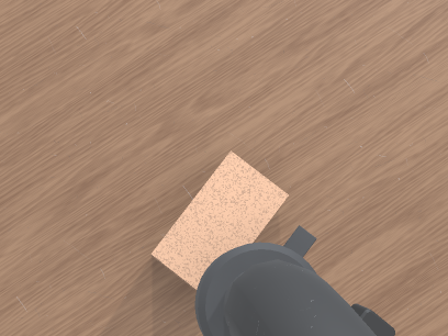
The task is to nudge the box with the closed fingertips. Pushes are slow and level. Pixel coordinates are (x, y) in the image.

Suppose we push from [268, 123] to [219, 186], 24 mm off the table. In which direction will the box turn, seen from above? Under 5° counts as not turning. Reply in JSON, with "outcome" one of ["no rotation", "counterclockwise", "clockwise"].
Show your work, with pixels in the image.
In the image, it goes mostly down.
The center of mass is at [217, 227].
The push's line passes left of the center of mass.
Pushing down, left of the center of mass, turns it counterclockwise.
Answer: {"outcome": "counterclockwise"}
